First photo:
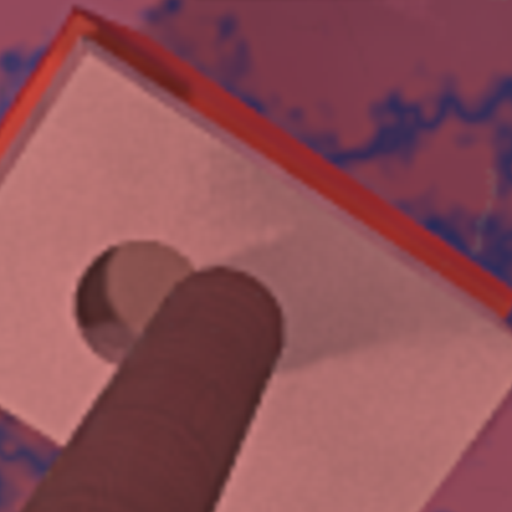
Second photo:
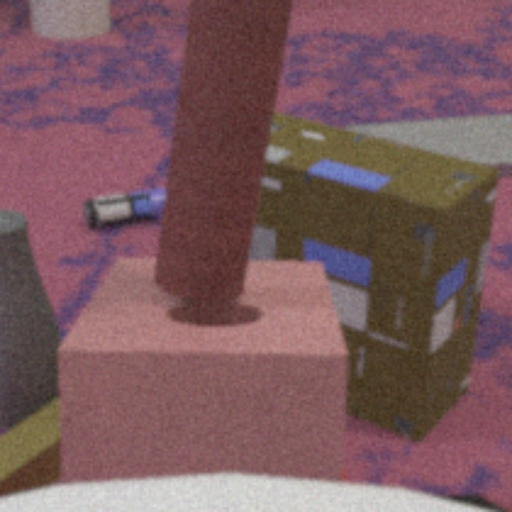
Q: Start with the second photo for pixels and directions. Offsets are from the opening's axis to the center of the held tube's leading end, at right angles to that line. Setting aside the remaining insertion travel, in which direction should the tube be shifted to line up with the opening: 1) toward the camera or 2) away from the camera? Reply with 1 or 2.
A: 1
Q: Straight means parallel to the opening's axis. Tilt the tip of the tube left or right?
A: Right
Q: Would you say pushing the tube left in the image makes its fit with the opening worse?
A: Yes
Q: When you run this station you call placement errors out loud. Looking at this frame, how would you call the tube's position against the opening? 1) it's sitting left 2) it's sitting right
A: 1
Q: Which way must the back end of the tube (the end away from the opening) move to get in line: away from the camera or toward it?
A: Away from the camera
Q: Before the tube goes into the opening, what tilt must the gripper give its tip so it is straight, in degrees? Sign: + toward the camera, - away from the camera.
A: +10°
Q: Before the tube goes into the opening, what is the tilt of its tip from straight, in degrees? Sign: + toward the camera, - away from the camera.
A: -10°
